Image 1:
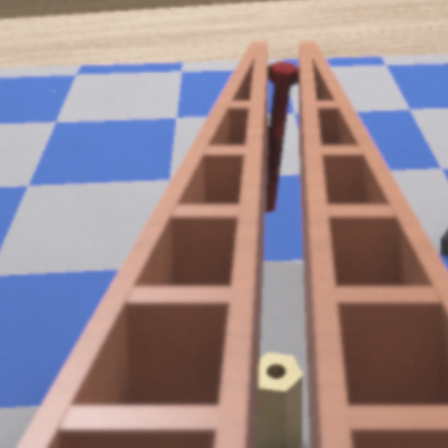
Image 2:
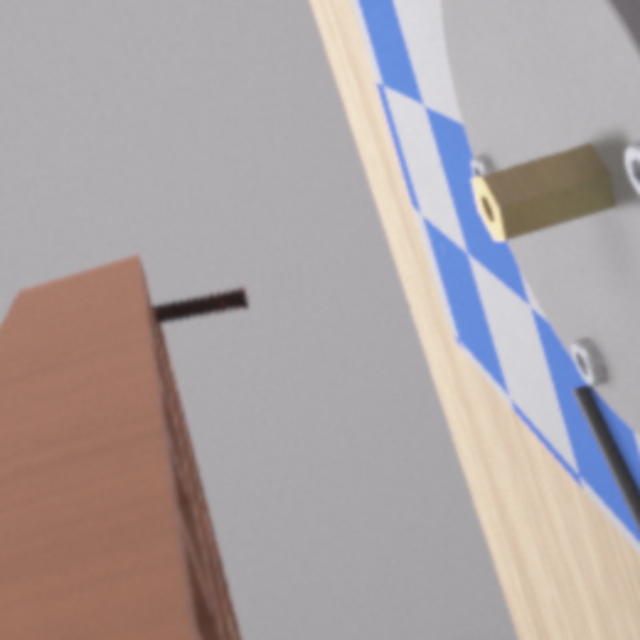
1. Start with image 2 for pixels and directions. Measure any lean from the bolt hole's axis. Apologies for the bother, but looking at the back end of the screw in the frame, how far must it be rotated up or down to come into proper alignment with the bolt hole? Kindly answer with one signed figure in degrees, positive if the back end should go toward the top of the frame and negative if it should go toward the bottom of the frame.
-6°

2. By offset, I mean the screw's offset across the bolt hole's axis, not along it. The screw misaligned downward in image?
Yes

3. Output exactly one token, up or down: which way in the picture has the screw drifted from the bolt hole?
down

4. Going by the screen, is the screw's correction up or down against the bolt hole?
The correction is up on the screen.
